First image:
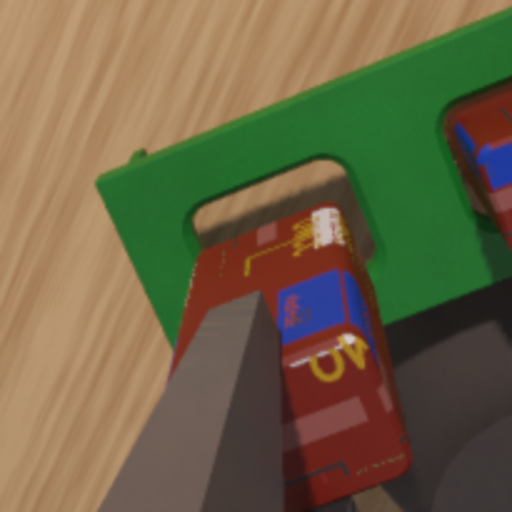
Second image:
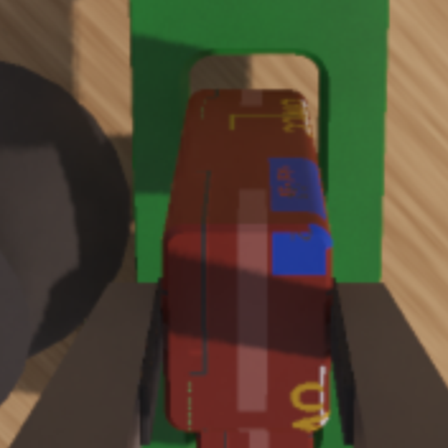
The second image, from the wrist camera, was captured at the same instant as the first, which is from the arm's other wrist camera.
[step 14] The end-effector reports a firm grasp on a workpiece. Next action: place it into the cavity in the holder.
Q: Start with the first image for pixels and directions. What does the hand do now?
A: It's lined up and straight, so push it straight in.
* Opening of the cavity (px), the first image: (284, 243)
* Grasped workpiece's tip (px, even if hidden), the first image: (285, 276)
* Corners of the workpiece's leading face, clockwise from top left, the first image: (197, 256), (334, 201), (373, 296), (239, 348)
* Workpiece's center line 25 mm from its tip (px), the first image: (285, 322)
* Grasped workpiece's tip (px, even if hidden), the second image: (247, 164)
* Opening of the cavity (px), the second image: (254, 139)
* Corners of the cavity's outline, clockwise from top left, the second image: (187, 57), (320, 57), (318, 218), (190, 218)
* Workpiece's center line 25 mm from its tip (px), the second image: (247, 211)
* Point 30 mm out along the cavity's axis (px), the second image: (255, 188)
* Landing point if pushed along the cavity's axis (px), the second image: (247, 137)
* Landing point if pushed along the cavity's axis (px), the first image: (285, 250)
